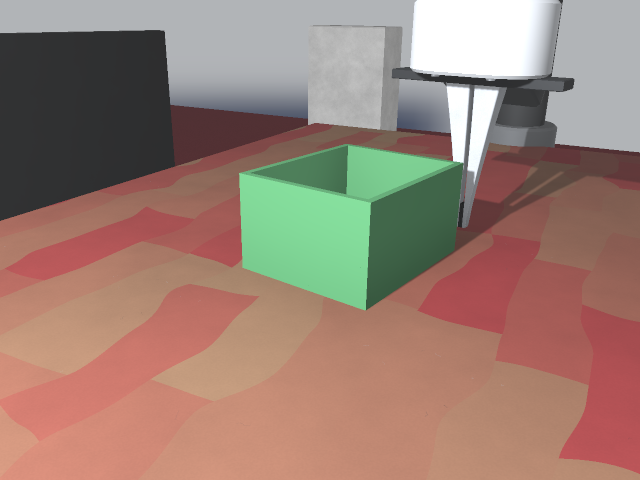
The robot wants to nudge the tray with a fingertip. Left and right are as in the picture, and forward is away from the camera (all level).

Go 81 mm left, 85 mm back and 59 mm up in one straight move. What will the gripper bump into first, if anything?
The tray
